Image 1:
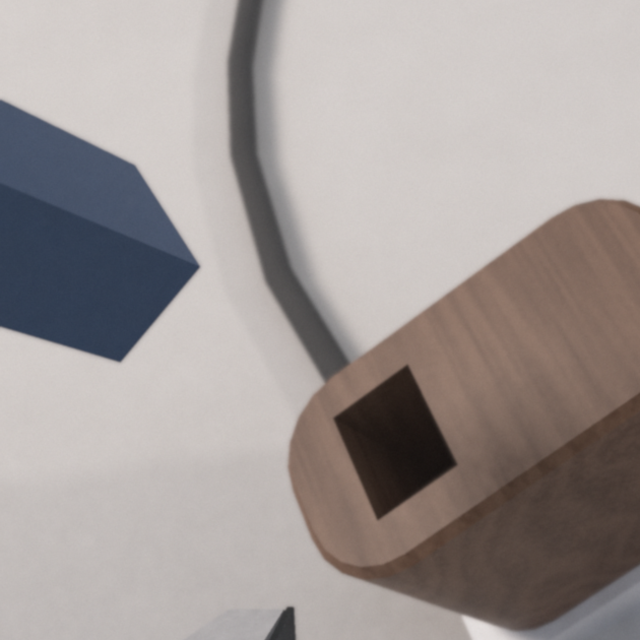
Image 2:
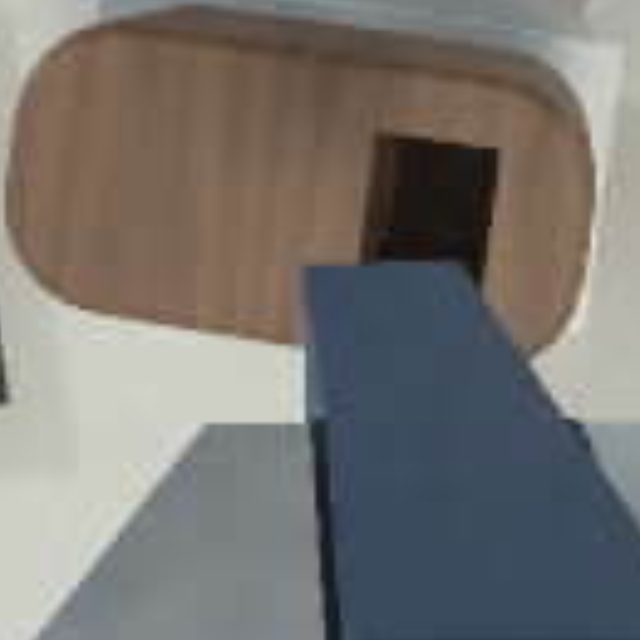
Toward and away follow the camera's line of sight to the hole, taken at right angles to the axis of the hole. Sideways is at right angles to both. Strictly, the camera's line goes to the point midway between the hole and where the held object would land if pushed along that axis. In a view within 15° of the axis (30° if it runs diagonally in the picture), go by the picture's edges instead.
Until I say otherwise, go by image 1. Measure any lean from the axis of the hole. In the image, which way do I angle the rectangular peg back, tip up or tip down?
Tip down

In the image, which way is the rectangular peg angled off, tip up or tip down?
Tip up

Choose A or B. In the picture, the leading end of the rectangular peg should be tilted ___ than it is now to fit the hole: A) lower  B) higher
A

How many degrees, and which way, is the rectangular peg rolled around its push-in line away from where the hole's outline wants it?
8° counterclockwise.

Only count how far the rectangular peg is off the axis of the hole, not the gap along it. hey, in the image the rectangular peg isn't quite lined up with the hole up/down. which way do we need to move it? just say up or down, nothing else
down

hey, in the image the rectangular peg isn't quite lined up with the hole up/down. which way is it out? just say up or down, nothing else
up

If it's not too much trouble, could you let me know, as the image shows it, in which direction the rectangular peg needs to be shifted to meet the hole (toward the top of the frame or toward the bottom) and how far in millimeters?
Toward the bottom of the frame, 2.3 mm

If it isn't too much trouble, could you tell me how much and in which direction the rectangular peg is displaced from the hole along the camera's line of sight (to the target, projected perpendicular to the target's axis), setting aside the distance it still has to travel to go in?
4.1 mm away from the camera

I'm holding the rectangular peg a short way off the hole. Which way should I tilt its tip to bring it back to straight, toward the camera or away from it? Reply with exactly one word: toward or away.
away
